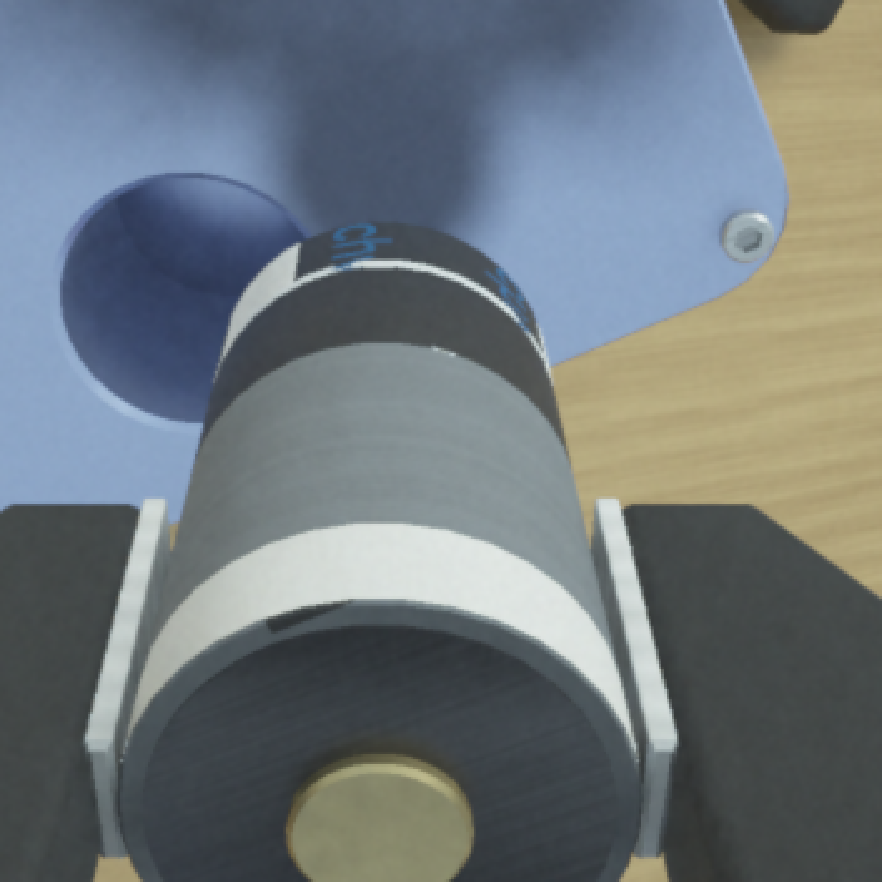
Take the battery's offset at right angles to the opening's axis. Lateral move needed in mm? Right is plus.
-17.3 mm
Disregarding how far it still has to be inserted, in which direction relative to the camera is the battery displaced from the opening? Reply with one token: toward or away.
toward
